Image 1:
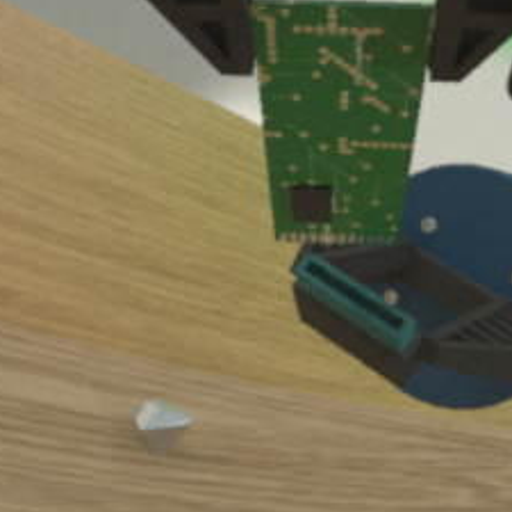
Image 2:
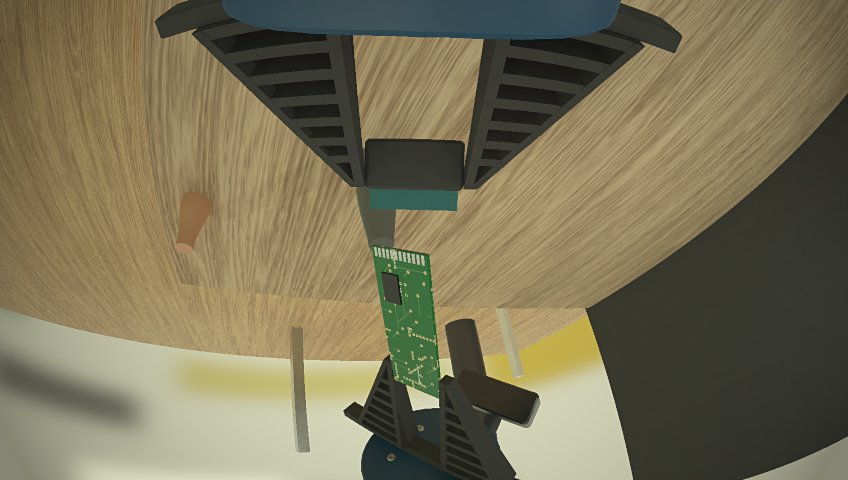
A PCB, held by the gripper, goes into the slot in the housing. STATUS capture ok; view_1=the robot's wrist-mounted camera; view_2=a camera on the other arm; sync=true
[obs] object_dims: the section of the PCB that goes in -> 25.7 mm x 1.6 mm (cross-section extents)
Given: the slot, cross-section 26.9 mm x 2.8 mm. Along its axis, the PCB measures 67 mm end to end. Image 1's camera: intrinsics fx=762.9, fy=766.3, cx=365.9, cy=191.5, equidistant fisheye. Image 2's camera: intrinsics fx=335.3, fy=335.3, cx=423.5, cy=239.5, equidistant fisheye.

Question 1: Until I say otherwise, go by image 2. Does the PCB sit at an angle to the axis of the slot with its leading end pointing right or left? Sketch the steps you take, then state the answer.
Leading end at [398, 249]
50 mm back along its center line: [413, 360]
If it were straight, that would be at [398, 360]
The difference has a component of 14.7 px right
At about 2.38 px/mm, that's 14.7 / 2.38 = 6.2 mm
Its tail end leans asin(6.2 / 50) = 7° that way, so its leading end points left
=> Left
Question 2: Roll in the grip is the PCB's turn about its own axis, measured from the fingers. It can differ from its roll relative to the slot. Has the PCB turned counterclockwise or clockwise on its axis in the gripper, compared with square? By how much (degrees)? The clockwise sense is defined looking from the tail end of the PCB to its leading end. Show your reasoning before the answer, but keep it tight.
Across its leading end, its midline runs from [372, 244] to [427, 254]
Square in the fingers, that would run from [372, 244] to [427, 254]
So it's rolled about 0°
=> 0 degrees
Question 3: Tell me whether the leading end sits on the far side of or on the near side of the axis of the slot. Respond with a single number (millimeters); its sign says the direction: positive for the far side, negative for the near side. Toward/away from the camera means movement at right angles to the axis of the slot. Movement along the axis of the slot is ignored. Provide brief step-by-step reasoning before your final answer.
Image 2: leading end at [398, 249], slot at [413, 207]
Image 1: leading end at [336, 240], slot at [352, 294]
Let g be the gap along the axis, d the offset away from image 2's camera, and s the offset to the right in image 2
s ≈ -5.0 mm
In image 2 it looks 14.8 mm out along the axis: 0.98 g - 0.22 d = 14.8
In image 1 it looks -2.0 mm across the axis (right is positive): -0.71 d + 0.7 s = -2.0
Solving: g = 14.6 mm, d = -2.1 mm
=> -2.1
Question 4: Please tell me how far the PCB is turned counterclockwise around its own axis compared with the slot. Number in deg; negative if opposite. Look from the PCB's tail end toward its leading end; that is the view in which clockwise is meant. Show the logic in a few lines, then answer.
Across its leading end, its midline runs from [372, 244] to [427, 254]
Matched to the slot, that would run from [363, 252] to [434, 245]
So it's rolled about 37° counterclockwise
=> 37
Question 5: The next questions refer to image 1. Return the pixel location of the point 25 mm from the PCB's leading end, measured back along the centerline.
[338, 173]
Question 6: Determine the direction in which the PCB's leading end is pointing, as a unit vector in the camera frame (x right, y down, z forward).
[-0.05, 0.54, 0.84]
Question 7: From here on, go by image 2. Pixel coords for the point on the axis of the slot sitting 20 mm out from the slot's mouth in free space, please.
[412, 261]
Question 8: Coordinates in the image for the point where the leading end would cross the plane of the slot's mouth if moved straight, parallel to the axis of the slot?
[398, 209]
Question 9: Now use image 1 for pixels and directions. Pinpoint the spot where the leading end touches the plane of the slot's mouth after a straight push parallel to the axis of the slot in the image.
[341, 276]
